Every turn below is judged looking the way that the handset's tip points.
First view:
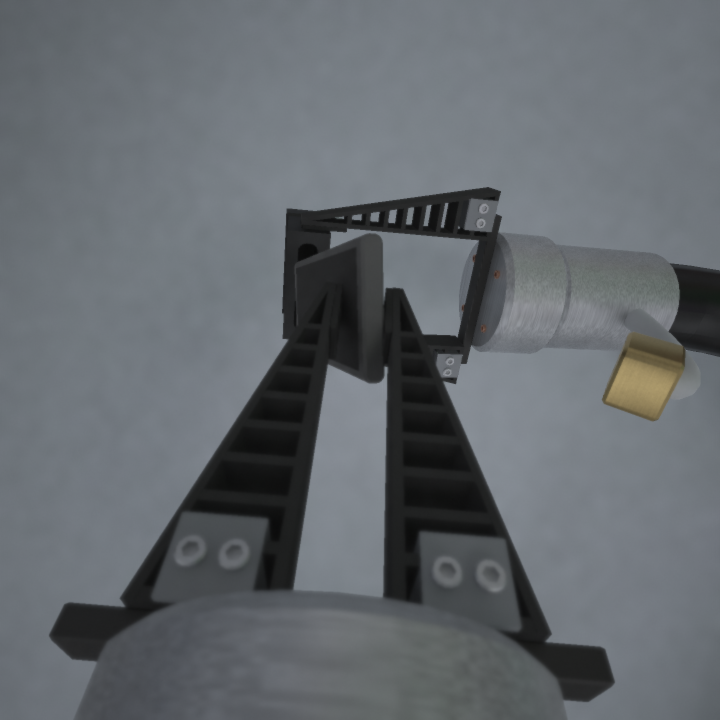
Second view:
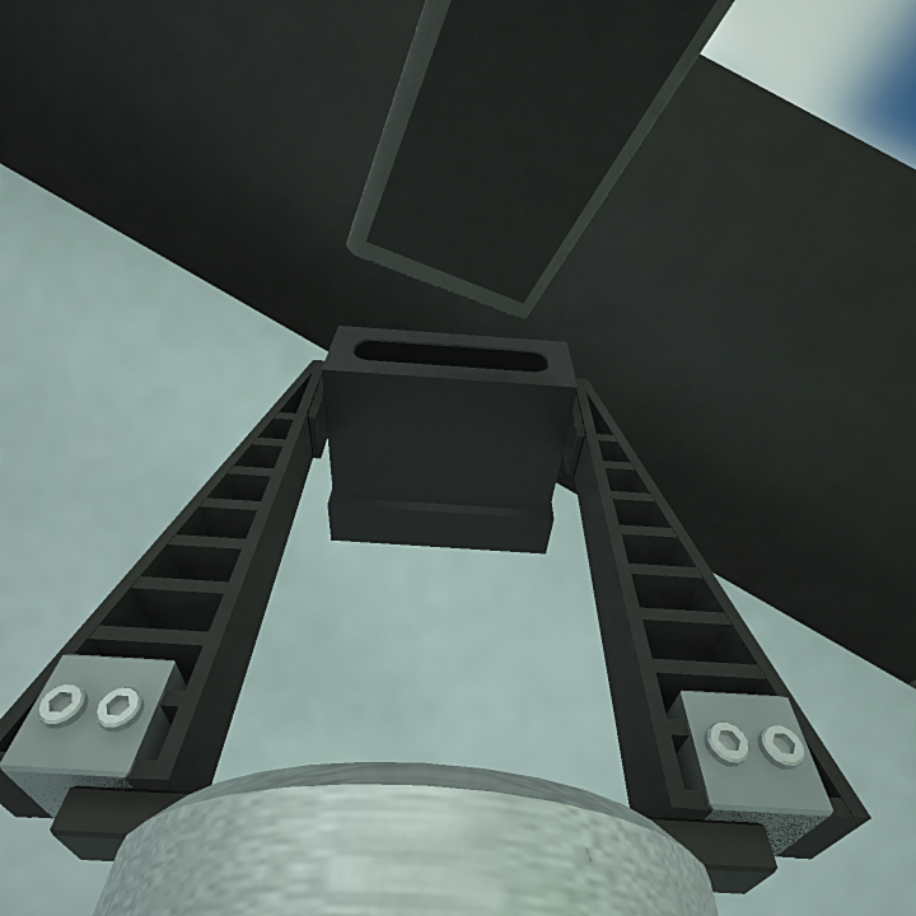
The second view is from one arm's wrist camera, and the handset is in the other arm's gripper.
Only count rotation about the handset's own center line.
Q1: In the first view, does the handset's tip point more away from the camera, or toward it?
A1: Away
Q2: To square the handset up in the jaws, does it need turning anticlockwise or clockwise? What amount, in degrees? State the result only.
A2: Clockwise, 6 deg
